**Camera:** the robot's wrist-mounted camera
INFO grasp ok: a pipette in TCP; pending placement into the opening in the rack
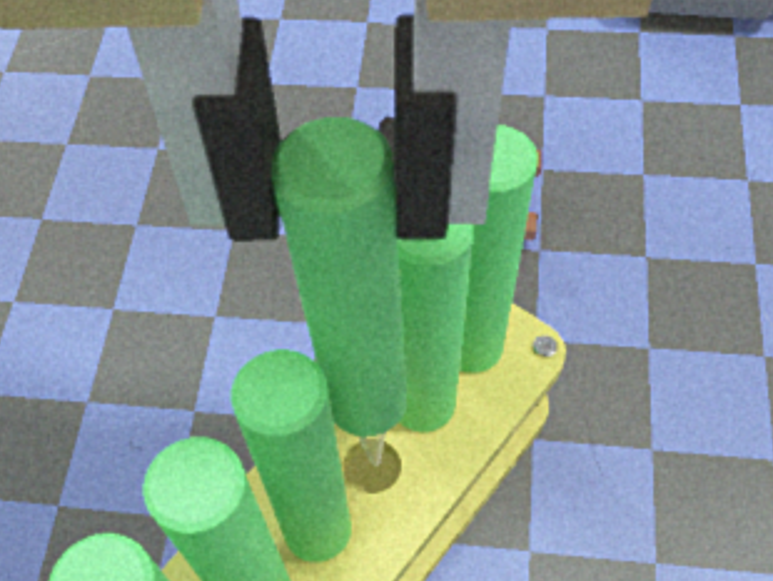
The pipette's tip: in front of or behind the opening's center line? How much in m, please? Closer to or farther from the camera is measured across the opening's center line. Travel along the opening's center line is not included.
0.0030 m in front

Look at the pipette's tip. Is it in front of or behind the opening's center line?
in front

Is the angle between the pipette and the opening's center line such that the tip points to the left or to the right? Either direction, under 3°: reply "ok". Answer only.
ok

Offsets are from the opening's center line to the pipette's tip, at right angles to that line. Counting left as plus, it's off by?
-0.8 mm

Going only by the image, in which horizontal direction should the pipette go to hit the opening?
Leftward
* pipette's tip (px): (375, 462)
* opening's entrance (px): (372, 465)
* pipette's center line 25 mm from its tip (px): (367, 407)
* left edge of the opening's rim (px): (342, 468)
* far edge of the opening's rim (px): (369, 439)
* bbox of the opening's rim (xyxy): [342, 439, 401, 493]
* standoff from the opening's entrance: 0.0088 m
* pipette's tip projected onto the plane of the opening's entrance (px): (377, 478)
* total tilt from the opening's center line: 1°
